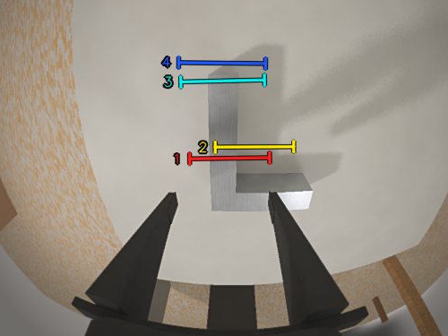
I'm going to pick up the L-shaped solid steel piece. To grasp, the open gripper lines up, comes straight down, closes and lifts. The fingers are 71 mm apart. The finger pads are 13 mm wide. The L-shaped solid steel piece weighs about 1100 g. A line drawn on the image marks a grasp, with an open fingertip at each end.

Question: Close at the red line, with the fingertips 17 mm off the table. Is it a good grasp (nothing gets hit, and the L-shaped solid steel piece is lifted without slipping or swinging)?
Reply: Yes.
